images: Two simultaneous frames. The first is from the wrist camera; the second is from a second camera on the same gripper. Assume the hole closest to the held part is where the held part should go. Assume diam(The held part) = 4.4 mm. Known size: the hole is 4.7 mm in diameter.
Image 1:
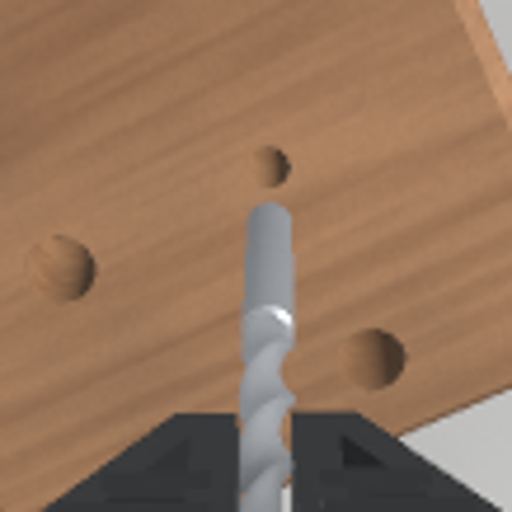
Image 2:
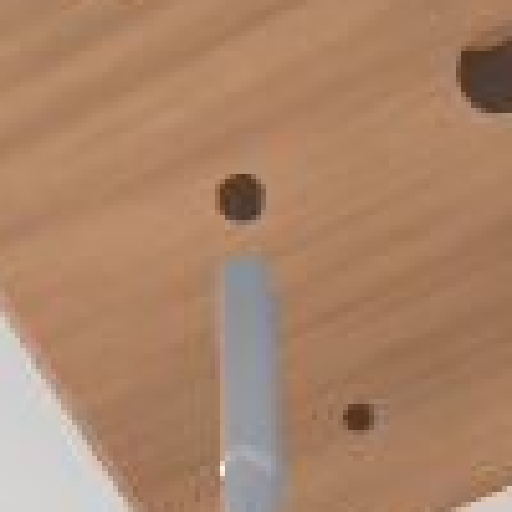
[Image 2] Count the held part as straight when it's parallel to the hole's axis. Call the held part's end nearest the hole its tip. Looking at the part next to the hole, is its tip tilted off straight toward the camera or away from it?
Its tip is tilted off toward the camera.
